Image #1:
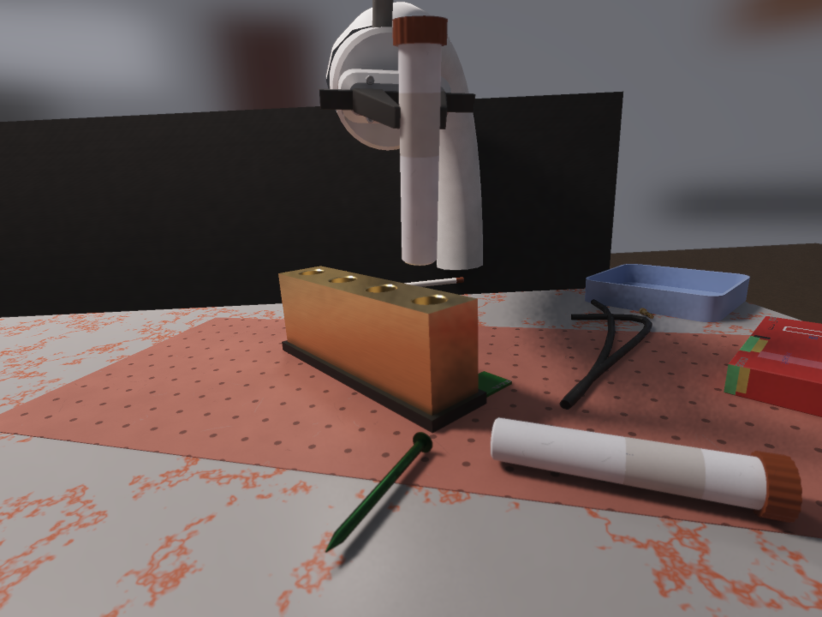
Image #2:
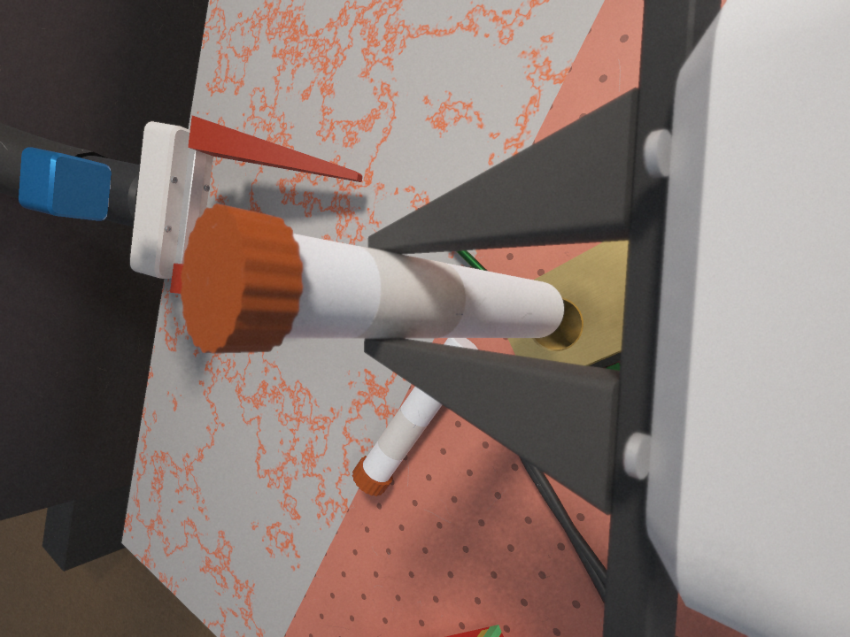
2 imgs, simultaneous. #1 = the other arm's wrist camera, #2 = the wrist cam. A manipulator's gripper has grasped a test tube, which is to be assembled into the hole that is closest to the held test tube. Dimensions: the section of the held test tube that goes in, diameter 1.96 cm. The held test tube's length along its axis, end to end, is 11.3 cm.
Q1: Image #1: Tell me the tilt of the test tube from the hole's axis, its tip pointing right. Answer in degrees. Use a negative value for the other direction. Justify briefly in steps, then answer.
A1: Tip at [419, 259]
50 mm back along its center line: [419, 166]
If it were straight, that would be at [415, 165]
The difference has a component of 4.2 px right
At about 1.93 px/mm, that's 4.2 / 1.93 = 2.2 mm
Its tail end leans asin(2.2 / 50) = 3° that way, so its tip points left
=> -3
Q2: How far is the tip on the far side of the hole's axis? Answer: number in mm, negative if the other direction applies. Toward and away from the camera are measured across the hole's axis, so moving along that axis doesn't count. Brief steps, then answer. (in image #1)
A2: Image #1: tip at [419, 259], hole at [429, 299]
Image #2: tip at [538, 309], hole at [554, 323]
Let g be the gap along the axis, d the offset away from image #1's camera, and s the offset to the right in image #1
s ≈ -4.6 mm
In image #1 it looks 22.6 mm out along the axis: 0.97 g + 0.26 d = 22.6
In image #2 it looks 5.6 mm out along the axis: 0.25 g - 0.94 d + 0.24 s = 5.6
Solving: g = 23.5 mm, d = -0.9 mm
=> -0.9
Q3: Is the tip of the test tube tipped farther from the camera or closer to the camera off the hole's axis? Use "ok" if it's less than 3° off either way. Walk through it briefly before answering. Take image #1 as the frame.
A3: If it were straight, the test tube would be seen about 80° from end-on
It's seen about 69° from end-on
Its tail end leans 80 - 69 = 11° closer to the camera, so its tip points farther from the camera
=> farther
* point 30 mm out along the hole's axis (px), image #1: [427, 247]
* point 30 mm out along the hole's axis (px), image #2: [531, 323]
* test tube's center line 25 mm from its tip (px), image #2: [499, 306]
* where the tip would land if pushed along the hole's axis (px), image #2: [555, 312]
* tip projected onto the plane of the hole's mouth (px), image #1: [421, 300]
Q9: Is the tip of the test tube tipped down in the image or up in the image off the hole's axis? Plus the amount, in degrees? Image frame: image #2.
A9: 1° down
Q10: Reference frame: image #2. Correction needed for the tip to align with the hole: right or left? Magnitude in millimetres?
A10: 0.4 mm left
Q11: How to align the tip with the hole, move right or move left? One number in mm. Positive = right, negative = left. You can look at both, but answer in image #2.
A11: -0.4
